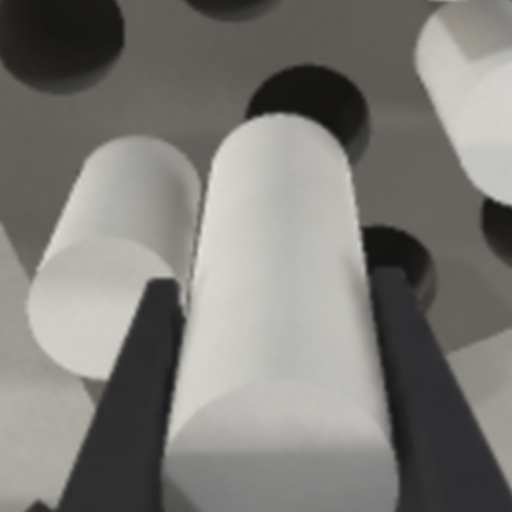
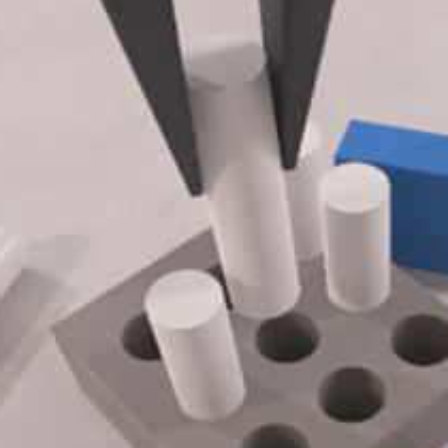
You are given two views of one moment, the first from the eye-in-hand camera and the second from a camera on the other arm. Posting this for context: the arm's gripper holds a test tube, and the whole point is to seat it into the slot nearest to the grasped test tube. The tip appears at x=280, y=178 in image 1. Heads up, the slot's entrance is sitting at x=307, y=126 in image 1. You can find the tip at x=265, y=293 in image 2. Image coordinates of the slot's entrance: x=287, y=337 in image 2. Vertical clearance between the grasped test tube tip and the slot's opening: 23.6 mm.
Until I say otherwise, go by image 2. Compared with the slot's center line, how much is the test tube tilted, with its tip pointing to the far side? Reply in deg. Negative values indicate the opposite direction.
0

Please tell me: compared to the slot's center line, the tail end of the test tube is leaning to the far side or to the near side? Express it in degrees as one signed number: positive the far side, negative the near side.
0

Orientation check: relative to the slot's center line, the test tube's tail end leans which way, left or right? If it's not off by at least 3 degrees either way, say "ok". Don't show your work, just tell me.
ok

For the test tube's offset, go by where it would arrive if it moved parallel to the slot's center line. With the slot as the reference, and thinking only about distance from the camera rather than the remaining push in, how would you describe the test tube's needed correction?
Further from the camera
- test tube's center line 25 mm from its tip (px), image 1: x=280, y=245
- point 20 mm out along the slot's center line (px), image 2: x=281, y=295
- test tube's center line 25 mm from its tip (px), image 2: x=253, y=233
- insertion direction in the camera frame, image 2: [0.03, 0.55, 0.83]
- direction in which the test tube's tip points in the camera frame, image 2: [0.04, 0.54, 0.84]
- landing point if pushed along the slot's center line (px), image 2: x=274, y=343
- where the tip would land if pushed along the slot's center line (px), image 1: x=278, y=131

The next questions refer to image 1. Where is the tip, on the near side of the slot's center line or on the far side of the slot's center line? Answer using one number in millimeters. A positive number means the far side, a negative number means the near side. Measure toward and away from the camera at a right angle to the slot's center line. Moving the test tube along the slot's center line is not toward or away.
0.4

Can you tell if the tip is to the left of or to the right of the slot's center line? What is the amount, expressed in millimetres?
4.8 mm left

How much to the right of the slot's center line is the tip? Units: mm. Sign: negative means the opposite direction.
-4.8
